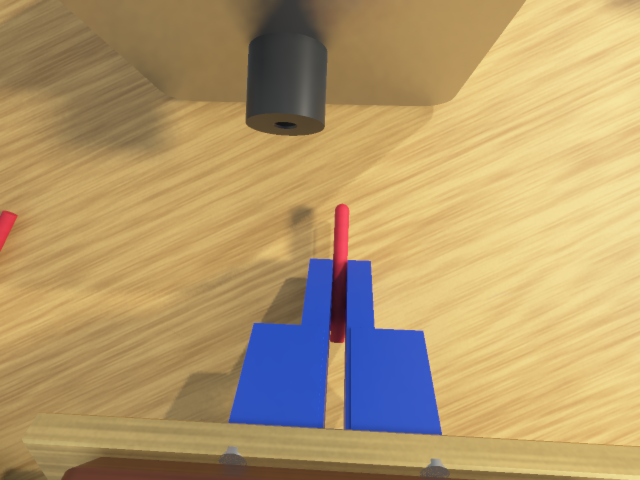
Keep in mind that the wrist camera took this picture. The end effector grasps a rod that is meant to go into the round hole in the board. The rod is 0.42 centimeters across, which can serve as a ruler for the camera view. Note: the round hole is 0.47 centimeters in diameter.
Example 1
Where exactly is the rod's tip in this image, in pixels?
(342, 203)
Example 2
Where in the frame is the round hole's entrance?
(285, 125)
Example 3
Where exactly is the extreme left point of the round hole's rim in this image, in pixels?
(274, 125)
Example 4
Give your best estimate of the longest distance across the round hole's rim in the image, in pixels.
21 px
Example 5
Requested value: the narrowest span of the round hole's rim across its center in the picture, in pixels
6 px
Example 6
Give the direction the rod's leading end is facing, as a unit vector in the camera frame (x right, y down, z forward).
[0.04, -1.00, 0.02]
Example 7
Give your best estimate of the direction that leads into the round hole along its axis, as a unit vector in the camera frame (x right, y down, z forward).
[0.04, -1.00, 0.02]
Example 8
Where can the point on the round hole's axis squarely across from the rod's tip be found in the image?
(282, 188)
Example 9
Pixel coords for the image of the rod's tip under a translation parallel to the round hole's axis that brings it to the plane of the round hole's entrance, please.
(344, 154)
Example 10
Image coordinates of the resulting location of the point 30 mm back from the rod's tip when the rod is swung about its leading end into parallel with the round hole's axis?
(338, 308)
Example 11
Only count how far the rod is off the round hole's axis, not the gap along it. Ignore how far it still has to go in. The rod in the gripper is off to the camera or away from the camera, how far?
Away from the camera, 27 mm.
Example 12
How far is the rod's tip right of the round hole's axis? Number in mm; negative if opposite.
15
